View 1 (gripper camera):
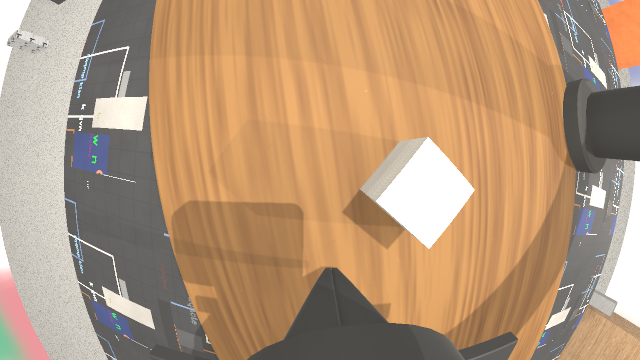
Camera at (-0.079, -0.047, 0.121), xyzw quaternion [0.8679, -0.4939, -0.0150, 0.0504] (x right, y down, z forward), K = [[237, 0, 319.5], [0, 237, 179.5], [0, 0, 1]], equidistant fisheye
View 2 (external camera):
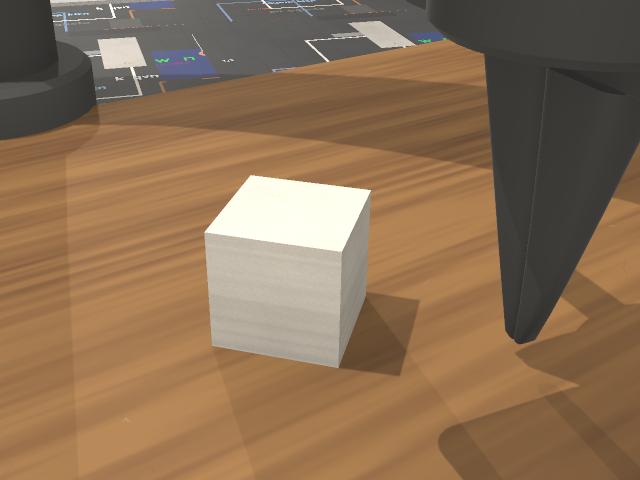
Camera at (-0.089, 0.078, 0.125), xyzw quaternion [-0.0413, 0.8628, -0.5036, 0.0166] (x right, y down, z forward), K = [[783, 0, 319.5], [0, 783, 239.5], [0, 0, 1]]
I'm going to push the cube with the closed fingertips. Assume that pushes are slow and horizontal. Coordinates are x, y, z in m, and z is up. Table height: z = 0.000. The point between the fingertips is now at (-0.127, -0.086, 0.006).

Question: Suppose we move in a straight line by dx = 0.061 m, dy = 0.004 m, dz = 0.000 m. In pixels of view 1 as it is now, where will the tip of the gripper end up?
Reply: (387, 170)

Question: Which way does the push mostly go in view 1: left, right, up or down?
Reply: up

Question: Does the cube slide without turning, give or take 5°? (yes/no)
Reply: no
